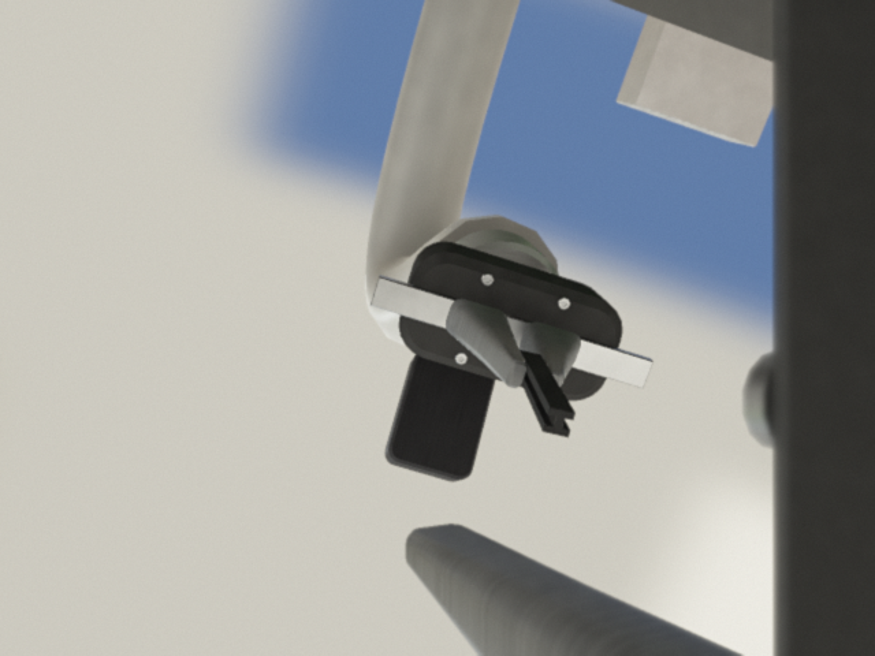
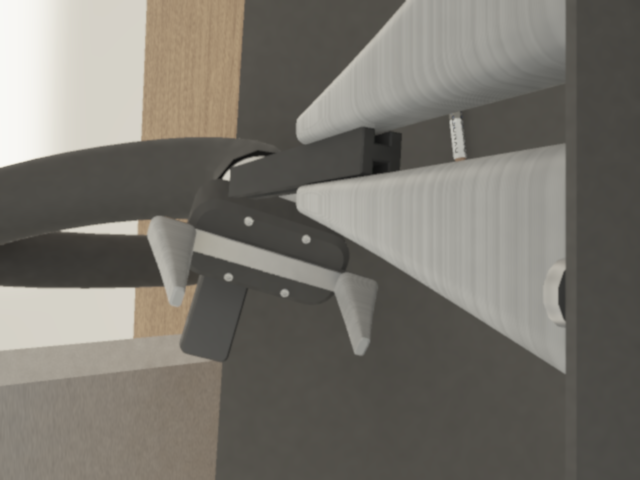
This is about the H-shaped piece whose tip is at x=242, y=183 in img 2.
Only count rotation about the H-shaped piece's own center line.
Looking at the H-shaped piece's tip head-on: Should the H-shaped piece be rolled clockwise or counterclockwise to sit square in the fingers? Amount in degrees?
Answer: clockwise, 4°
